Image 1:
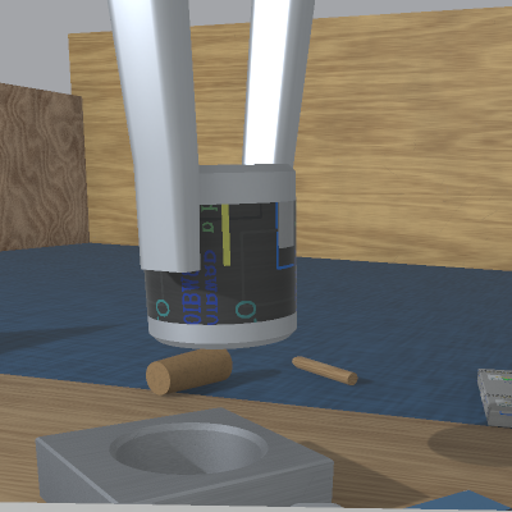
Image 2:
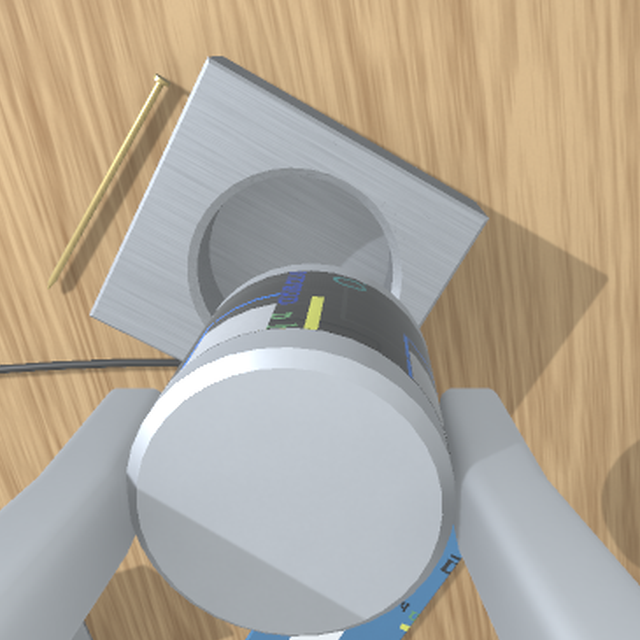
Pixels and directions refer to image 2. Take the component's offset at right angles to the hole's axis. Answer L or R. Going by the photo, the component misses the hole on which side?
R
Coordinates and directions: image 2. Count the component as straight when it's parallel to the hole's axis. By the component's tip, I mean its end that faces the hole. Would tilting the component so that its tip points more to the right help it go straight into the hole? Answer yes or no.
no
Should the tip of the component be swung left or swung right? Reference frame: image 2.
It should be swung left.
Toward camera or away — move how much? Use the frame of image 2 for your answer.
7.8 mm toward the camera.
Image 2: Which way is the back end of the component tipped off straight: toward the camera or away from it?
The back end is tipped toward the camera.
